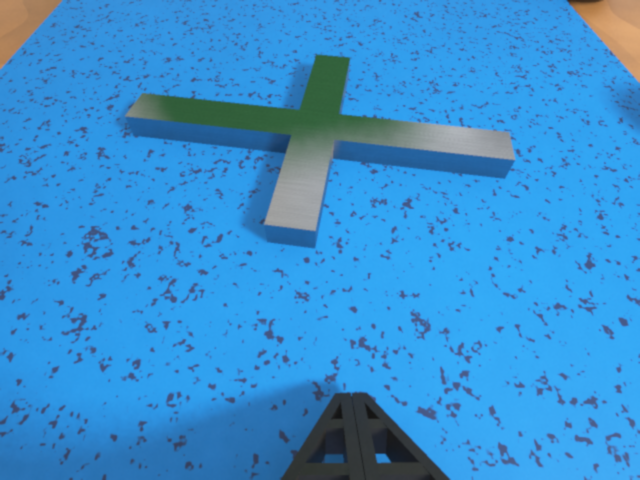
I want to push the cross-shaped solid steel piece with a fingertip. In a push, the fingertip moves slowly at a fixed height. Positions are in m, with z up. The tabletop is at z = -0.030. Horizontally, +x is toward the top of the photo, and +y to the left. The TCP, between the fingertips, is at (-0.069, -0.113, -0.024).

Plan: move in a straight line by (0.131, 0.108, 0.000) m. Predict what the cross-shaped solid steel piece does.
It slides along with almost no turn.
